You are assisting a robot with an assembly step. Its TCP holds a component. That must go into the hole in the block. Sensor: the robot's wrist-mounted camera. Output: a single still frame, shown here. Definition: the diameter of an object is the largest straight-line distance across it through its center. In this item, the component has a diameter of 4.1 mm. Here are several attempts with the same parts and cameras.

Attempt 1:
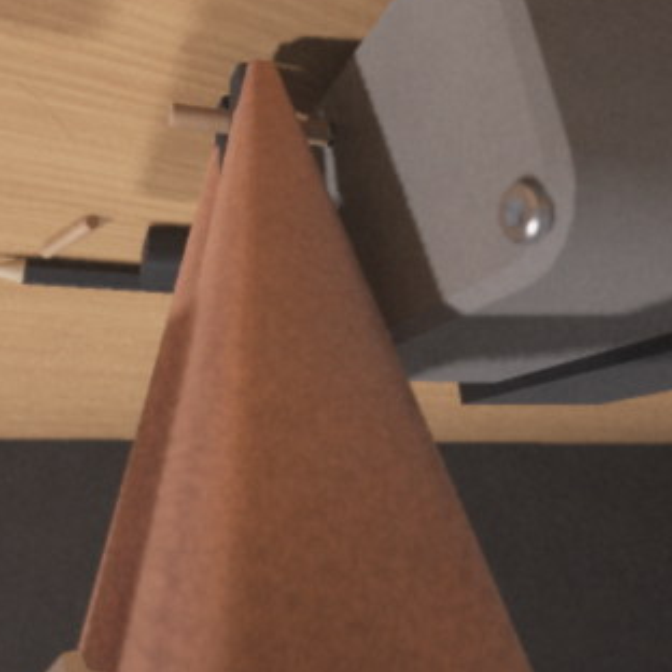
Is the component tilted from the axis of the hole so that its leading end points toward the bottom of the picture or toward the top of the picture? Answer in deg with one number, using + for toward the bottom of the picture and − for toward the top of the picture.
0
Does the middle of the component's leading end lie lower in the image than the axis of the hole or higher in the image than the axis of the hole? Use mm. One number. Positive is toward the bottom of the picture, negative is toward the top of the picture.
0.0
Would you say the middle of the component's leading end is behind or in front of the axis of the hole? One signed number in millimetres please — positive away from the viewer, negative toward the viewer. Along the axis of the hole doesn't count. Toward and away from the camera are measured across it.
0.0
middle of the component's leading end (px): (327, 134)
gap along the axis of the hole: 0.4 mm

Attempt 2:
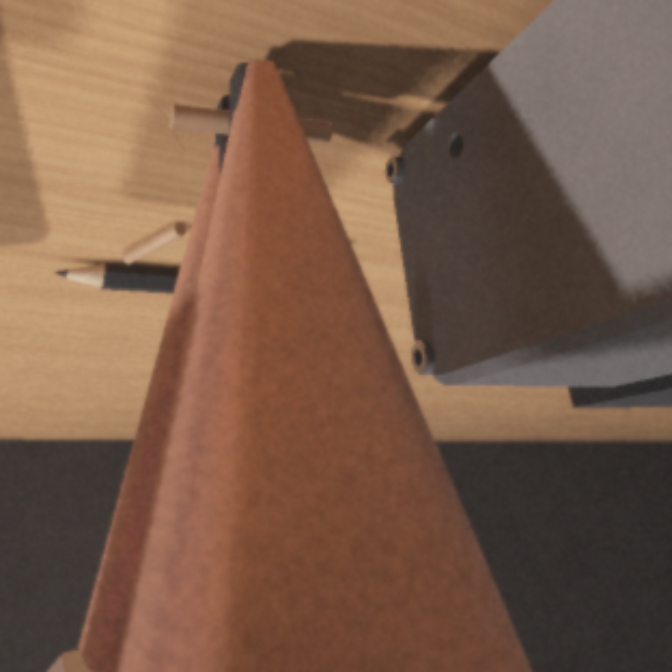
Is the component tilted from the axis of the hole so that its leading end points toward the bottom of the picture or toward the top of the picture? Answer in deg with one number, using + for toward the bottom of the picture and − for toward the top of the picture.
-1
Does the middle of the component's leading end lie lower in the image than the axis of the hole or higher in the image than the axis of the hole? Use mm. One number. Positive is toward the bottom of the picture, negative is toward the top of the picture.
0.4
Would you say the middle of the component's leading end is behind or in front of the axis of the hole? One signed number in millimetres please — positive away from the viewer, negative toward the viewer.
3.9
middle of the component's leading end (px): (328, 132)
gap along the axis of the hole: 23.4 mm

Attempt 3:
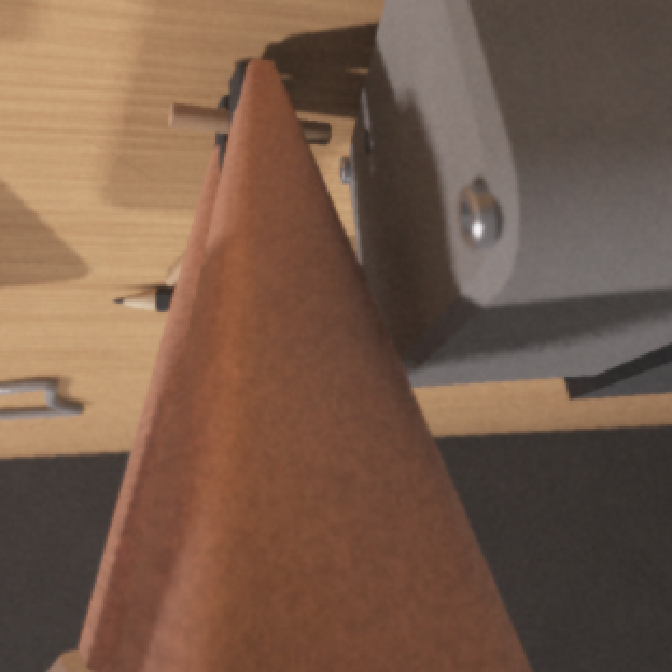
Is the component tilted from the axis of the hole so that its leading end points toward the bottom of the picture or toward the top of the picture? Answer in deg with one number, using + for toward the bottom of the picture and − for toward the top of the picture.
9
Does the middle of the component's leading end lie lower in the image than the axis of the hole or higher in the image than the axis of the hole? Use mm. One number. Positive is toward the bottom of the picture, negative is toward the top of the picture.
-1.6
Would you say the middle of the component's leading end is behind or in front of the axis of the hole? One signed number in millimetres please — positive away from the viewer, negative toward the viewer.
0.8
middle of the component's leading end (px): (327, 134)
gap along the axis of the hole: 6.8 mm

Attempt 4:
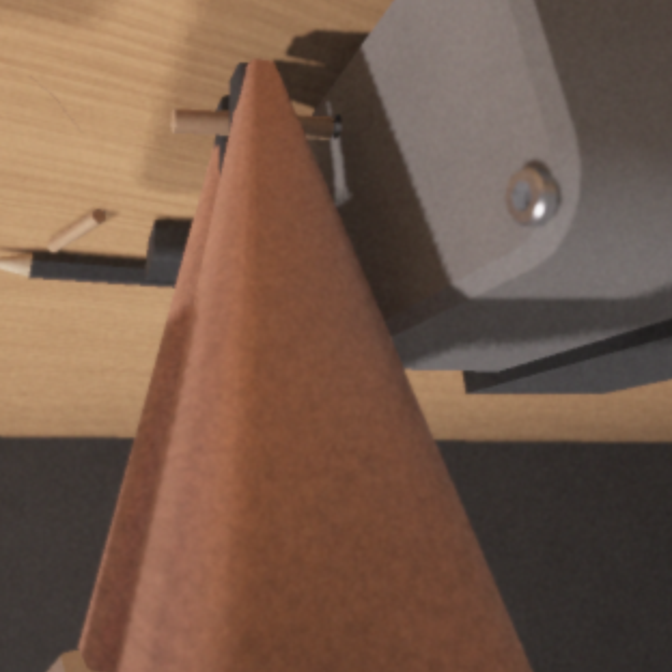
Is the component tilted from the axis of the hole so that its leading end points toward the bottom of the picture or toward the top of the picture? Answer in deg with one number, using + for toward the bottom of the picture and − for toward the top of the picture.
-4
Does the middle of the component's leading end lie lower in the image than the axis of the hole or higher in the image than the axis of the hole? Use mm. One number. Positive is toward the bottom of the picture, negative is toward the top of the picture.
0.5
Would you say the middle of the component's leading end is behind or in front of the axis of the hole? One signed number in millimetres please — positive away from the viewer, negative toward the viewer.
-1.3
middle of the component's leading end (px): (330, 128)
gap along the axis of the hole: 1.6 mm

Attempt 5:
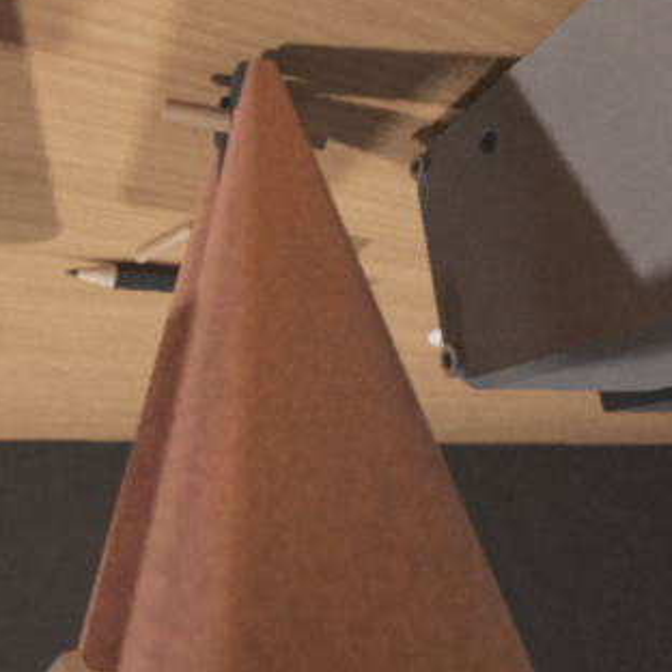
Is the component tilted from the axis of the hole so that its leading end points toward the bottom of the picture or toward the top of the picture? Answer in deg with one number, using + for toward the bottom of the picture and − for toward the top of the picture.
3
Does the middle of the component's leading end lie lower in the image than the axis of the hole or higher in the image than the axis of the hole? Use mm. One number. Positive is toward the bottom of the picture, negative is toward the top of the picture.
3.1
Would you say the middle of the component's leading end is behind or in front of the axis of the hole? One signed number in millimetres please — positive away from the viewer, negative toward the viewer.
5.6
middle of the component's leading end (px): (325, 139)
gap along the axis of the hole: 28.3 mm

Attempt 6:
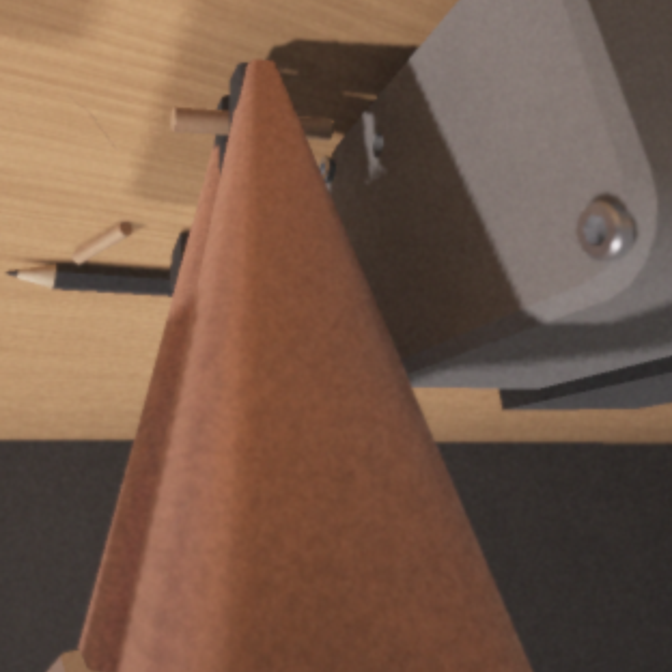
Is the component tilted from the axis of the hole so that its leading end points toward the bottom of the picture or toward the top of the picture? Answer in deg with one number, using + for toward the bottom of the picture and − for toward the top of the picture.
-3
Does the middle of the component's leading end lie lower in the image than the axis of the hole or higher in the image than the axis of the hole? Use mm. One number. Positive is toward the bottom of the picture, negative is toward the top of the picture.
-1.7
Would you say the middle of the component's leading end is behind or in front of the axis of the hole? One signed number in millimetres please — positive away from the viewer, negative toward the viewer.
0.9
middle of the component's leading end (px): (329, 129)
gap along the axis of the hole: 9.1 mm
